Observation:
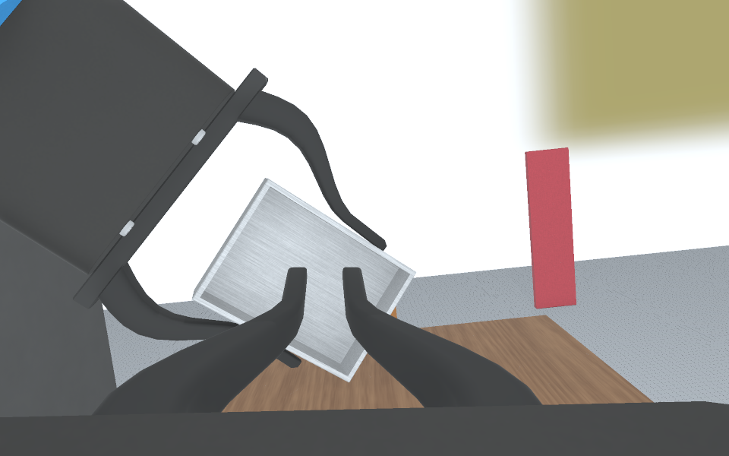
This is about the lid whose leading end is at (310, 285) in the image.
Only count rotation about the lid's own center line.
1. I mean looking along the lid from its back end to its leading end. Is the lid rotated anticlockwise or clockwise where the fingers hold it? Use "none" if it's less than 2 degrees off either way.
clockwise
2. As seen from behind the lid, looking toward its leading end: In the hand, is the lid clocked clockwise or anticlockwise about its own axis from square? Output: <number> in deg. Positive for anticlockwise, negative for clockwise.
-5.1
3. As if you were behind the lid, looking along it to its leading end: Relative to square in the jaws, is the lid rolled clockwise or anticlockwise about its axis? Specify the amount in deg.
clockwise, 5.1 degrees
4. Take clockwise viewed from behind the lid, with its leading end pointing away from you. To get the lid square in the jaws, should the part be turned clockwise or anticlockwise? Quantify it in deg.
anticlockwise, 5.1 degrees
